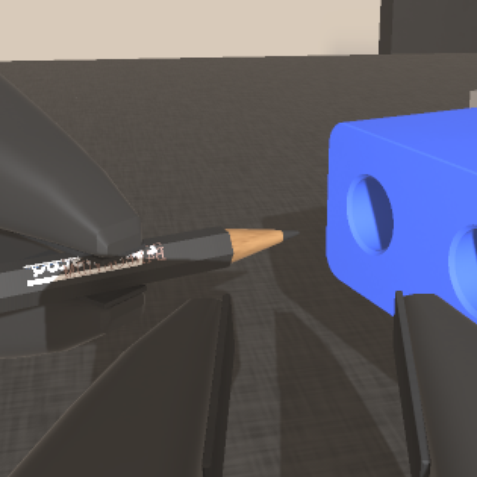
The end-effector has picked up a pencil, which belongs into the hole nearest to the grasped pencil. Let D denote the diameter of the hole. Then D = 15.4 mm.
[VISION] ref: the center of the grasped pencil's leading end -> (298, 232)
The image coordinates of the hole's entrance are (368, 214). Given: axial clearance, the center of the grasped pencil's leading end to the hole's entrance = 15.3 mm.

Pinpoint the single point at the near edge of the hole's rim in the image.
(389, 210)

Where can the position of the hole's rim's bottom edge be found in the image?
(376, 251)

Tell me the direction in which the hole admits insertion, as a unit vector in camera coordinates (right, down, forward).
[0.87, -0.11, 0.49]

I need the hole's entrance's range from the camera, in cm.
16.6 cm

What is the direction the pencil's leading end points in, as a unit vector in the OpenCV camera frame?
[0.87, -0.11, 0.49]

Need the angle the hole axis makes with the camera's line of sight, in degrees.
57°

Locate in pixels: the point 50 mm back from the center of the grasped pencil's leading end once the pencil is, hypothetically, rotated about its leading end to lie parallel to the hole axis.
(41, 280)

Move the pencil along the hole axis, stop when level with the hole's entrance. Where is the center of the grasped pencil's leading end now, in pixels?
(361, 220)

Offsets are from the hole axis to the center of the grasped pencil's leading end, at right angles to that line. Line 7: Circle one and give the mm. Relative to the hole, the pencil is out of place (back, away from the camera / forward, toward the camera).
Back, away from the camera, 3.2 mm

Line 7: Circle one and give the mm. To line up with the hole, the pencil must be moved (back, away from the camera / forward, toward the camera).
Forward, toward the camera, 3.2 mm
